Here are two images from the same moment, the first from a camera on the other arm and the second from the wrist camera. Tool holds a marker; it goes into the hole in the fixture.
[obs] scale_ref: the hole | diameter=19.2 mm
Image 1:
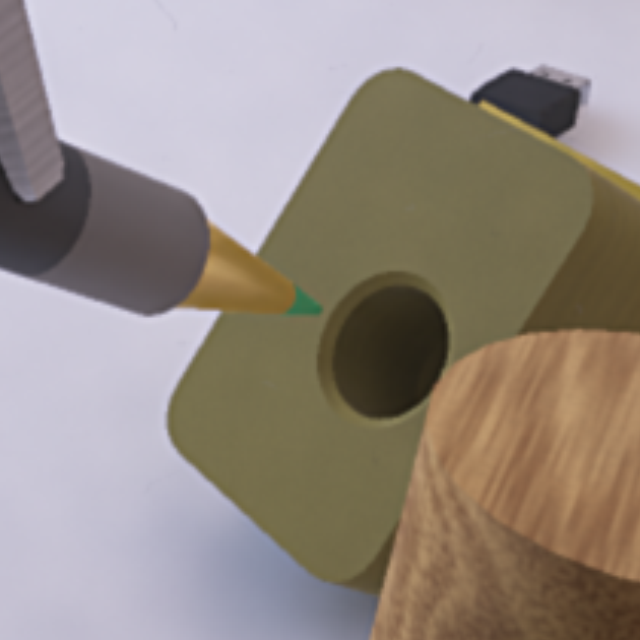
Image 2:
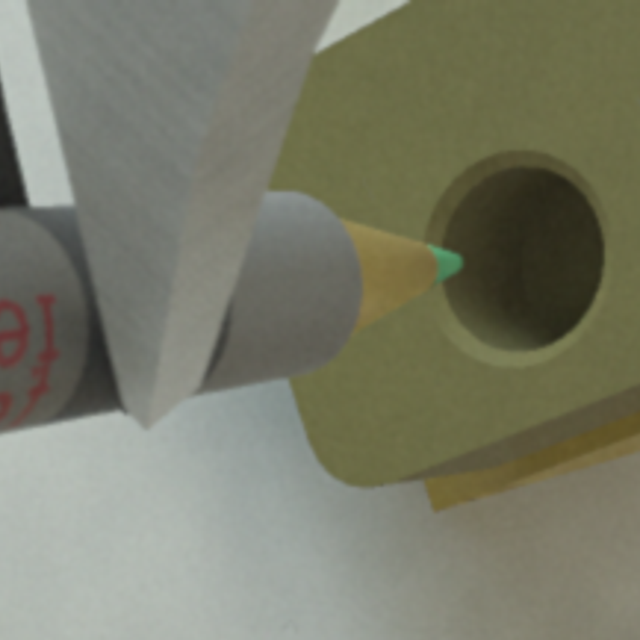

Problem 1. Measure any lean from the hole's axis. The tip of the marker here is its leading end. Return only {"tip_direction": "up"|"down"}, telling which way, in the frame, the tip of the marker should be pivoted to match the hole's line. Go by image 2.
{"tip_direction": "down"}
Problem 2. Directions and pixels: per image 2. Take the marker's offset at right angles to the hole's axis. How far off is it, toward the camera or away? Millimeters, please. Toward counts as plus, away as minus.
+1.6 mm
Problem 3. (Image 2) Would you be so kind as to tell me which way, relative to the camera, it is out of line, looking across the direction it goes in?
Toward the camera
